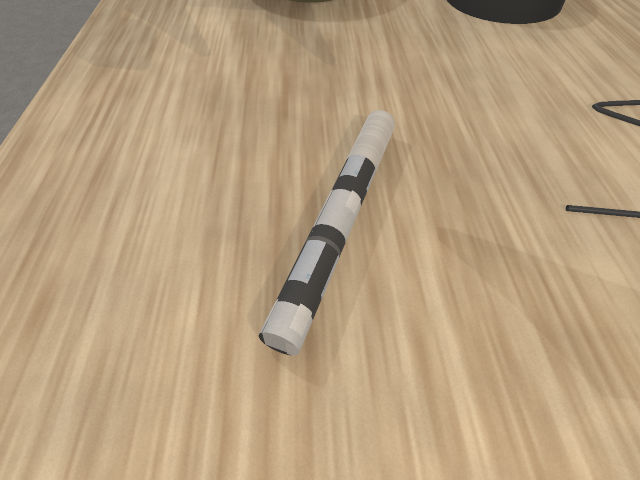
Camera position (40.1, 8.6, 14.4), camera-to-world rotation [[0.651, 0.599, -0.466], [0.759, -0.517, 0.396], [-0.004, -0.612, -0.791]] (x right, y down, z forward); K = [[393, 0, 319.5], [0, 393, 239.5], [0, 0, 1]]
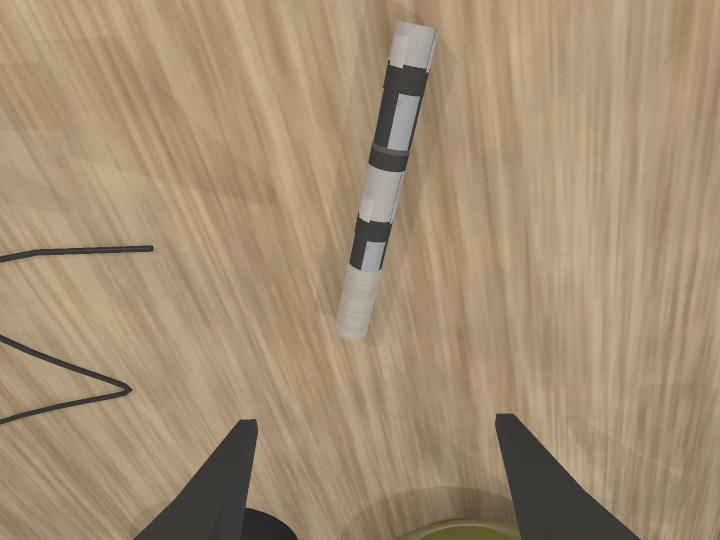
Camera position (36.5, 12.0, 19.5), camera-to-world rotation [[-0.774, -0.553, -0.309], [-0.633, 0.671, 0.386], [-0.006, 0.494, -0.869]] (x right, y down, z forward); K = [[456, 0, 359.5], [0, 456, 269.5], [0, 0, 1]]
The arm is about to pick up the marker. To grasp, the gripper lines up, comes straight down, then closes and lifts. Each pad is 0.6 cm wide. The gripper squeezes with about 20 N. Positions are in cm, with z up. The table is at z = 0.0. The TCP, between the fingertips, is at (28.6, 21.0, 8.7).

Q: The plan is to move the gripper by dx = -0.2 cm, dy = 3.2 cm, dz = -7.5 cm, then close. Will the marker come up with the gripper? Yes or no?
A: No

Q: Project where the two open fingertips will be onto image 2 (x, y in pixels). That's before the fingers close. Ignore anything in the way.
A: (255, 344) and (413, 340)
